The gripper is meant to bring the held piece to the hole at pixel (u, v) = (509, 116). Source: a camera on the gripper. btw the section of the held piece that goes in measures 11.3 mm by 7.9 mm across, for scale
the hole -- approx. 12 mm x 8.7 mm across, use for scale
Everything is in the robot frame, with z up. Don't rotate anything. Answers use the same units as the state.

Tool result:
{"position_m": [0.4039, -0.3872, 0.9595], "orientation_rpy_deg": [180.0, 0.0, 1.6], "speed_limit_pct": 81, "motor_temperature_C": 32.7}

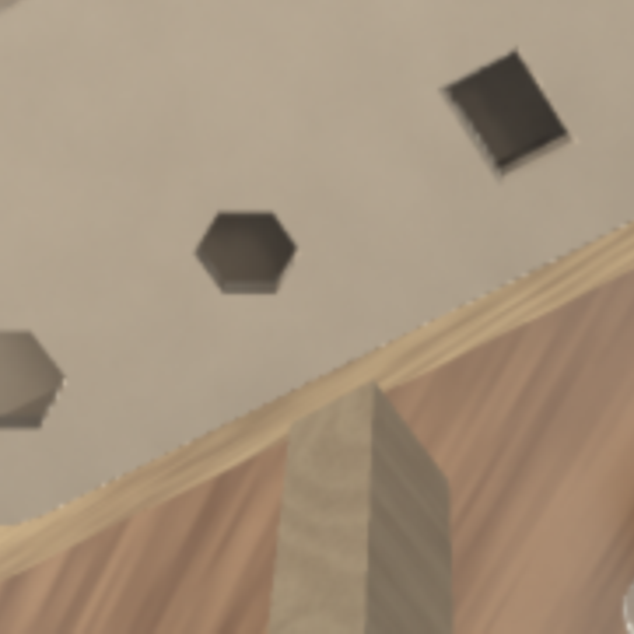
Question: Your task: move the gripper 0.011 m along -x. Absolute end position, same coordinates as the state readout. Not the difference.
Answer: [0.3929, -0.3872, 0.9595]

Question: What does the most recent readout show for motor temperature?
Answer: 32.7 C
